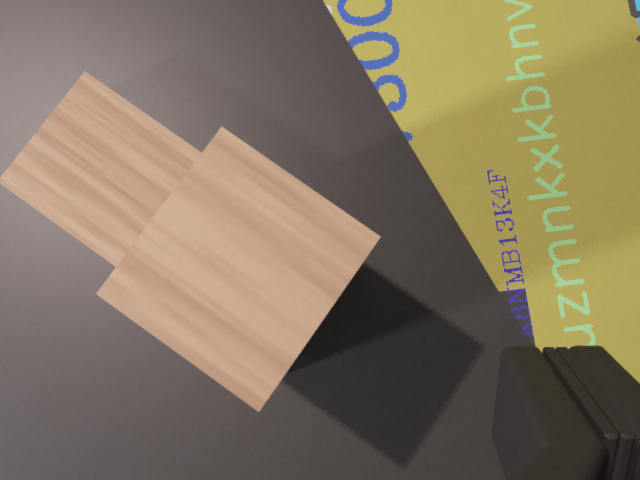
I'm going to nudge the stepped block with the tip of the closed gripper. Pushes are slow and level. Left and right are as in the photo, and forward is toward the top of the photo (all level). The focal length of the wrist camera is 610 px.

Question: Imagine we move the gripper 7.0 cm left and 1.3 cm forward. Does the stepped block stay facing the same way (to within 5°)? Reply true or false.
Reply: false
